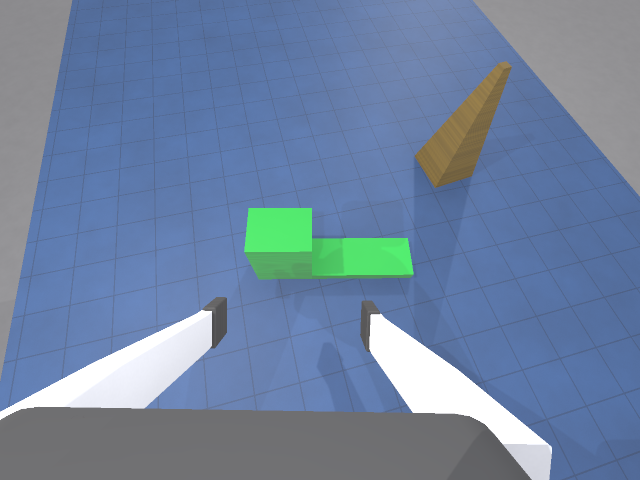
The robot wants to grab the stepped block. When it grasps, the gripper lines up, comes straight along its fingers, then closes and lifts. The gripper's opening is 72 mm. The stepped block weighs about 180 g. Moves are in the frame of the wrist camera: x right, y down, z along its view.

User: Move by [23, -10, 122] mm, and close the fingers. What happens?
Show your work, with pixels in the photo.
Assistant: Open fingertips: [292, 271] and [367, 273]
Their height above the table: 19 mm
Way in: a finger hits the stepped block at [284, 264].
Answer: A finger hits the stepped block on the way in.
